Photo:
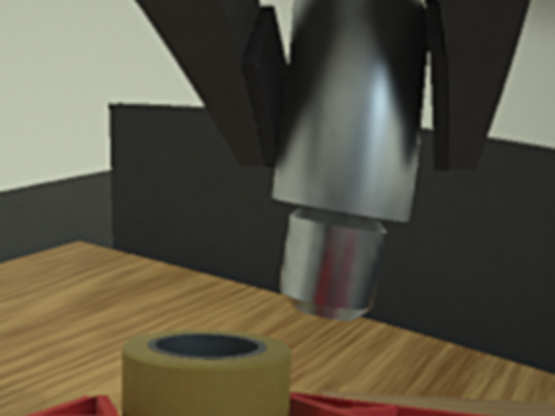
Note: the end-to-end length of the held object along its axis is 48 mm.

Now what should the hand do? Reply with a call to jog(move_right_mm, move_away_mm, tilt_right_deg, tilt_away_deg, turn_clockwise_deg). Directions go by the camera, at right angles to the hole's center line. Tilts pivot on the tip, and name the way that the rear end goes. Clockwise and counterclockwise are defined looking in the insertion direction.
jog(-15.3, -6.8, -8, 3, 0)
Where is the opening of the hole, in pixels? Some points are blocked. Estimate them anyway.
[207, 345]
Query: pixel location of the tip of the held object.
[323, 311]
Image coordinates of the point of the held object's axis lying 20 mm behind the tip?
[346, 163]
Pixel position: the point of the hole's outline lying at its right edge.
[259, 347]
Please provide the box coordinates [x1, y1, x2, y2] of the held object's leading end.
[290, 302, 355, 320]
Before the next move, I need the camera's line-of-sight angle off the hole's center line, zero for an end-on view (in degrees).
77
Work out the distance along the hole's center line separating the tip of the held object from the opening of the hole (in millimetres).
3.9
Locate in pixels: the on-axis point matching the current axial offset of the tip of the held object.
[207, 315]
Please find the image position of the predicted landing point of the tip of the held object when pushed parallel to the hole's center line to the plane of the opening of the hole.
[321, 339]
